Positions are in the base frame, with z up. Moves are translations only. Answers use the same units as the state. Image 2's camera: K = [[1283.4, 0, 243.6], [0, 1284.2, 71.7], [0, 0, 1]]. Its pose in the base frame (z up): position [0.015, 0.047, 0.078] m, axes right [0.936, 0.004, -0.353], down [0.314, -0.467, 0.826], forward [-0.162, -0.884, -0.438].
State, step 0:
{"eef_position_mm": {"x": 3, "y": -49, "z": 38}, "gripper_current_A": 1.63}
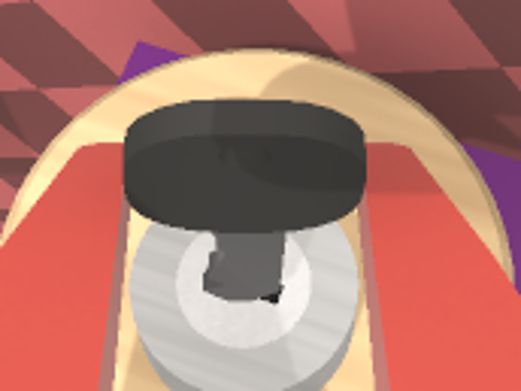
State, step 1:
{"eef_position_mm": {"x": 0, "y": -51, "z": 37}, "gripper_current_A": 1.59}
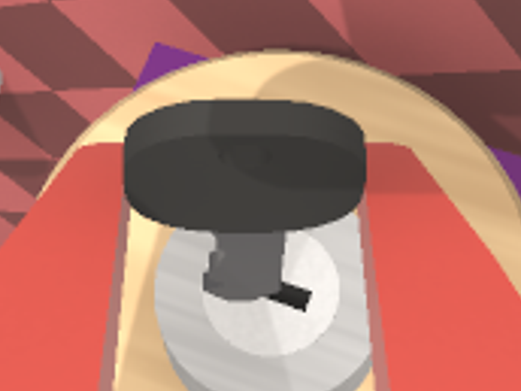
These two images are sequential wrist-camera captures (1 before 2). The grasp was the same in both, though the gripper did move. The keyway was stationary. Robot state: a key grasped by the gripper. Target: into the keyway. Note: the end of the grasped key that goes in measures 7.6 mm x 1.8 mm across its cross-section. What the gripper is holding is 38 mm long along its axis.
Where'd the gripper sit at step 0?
{"x": 3, "y": -49, "z": 38}
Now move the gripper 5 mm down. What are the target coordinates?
{"x": 0, "y": -51, "z": 32}
